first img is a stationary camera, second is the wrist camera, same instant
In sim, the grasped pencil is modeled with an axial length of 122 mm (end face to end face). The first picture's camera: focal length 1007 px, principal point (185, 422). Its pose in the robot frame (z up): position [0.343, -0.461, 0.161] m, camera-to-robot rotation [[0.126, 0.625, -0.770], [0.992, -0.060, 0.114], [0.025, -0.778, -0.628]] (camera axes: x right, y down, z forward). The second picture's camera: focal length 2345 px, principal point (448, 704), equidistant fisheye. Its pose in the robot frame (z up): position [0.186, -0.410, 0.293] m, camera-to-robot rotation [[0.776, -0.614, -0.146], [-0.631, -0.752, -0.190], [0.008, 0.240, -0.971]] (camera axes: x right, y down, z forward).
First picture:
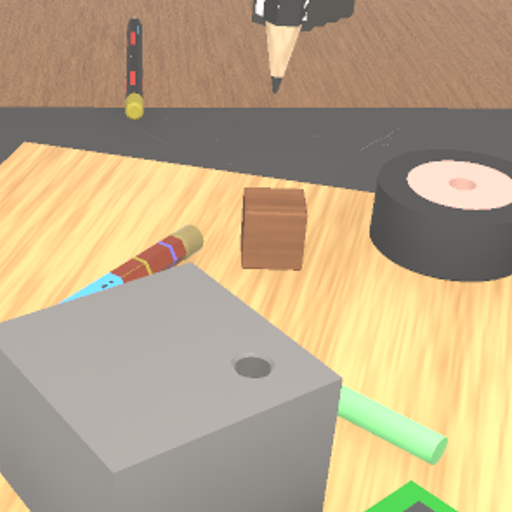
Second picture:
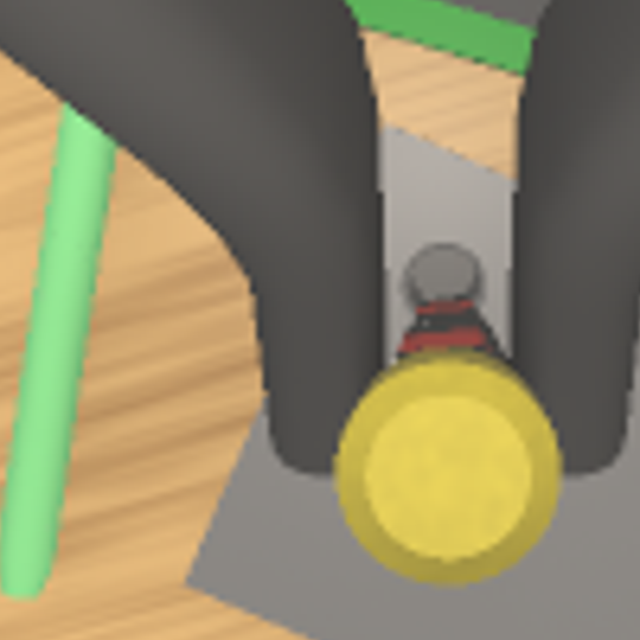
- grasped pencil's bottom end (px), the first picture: (274, 92)
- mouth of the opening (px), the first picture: (253, 364)
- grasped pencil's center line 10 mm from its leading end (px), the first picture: (282, 33)
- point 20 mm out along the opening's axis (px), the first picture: (260, 280)
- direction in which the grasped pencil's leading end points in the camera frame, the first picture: [-0.07, 0.77, 0.64]
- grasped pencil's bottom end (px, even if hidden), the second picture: (448, 330)
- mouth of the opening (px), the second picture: (444, 285)
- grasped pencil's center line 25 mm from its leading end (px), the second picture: (448, 343)
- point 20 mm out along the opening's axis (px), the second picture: (445, 298)
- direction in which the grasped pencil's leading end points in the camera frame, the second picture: [0.00, -0.20, 0.98]
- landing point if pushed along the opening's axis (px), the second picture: (444, 286)
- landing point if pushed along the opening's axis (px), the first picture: (252, 364)
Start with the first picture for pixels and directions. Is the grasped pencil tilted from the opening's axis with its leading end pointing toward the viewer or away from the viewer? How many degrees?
1 degree away
